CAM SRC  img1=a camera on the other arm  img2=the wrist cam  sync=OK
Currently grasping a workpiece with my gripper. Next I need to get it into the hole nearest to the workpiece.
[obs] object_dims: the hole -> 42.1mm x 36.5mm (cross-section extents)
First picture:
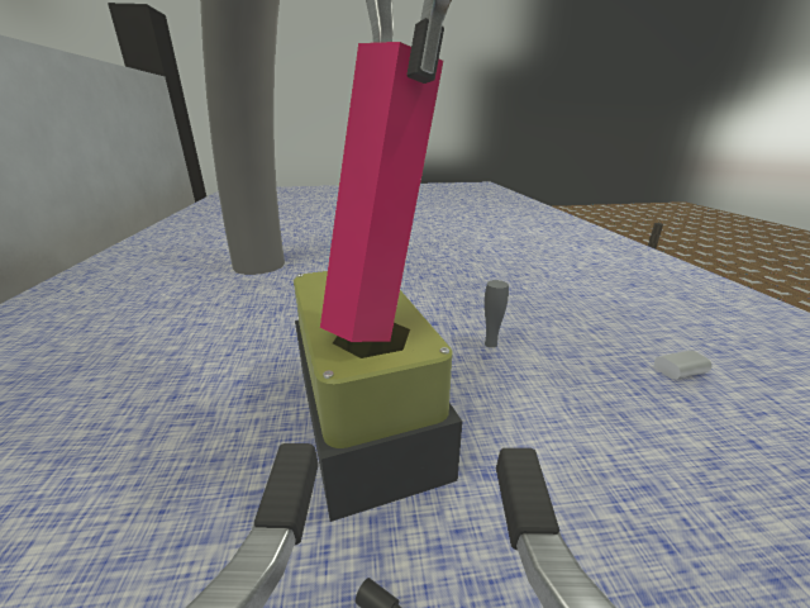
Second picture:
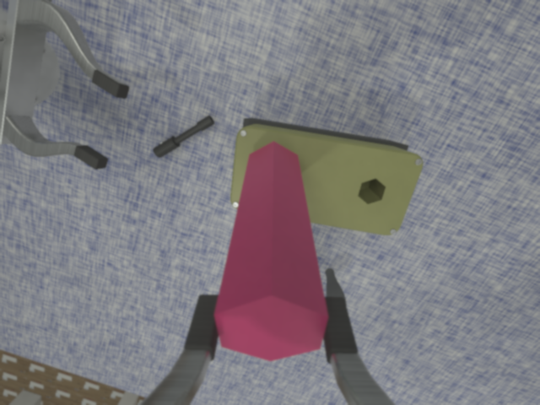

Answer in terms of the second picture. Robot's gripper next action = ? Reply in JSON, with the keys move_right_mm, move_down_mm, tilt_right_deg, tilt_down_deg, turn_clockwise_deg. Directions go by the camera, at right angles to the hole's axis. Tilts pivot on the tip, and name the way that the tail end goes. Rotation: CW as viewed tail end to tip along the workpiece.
{"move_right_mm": -0.4, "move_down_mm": 7.4, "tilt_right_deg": -4, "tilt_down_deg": -14, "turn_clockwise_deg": 8}
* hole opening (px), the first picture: [372, 336]
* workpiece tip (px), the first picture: [358, 327]
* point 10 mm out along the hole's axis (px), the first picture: [371, 319]
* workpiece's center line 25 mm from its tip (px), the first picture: [366, 280]
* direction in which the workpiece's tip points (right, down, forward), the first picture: [-0.19, 0.95, 0.27]
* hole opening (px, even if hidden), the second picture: [273, 175]
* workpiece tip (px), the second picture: [273, 167]
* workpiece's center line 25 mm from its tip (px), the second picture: [273, 184]
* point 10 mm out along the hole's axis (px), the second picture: [272, 178]
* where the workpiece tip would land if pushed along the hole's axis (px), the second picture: [274, 165]
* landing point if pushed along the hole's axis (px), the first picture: [359, 339]
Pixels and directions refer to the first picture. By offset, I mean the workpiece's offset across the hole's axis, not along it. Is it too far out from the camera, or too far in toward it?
Too far in toward the camera, 2.3 mm.
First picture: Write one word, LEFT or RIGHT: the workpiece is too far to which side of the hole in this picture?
LEFT
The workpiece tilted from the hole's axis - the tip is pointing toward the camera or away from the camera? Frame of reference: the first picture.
toward
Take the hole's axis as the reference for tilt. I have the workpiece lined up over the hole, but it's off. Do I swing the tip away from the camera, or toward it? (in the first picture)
Away from the camera.
